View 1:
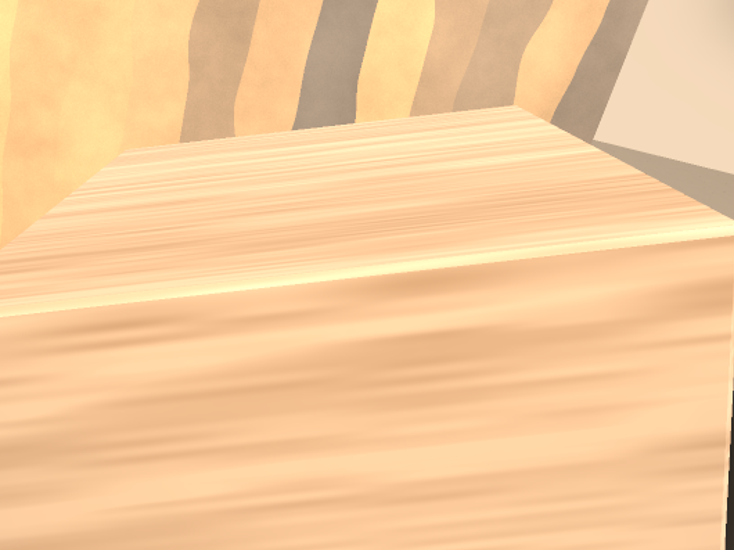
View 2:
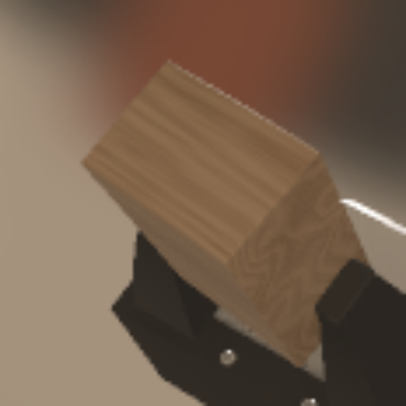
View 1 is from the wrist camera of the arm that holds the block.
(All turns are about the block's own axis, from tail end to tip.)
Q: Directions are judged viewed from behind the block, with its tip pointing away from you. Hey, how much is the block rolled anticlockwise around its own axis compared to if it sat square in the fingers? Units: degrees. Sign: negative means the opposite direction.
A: 7.2

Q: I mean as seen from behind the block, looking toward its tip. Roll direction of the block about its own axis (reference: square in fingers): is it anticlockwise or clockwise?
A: Anticlockwise

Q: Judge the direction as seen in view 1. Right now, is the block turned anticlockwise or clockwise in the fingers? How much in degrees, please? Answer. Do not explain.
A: Anticlockwise, 7.2 degrees
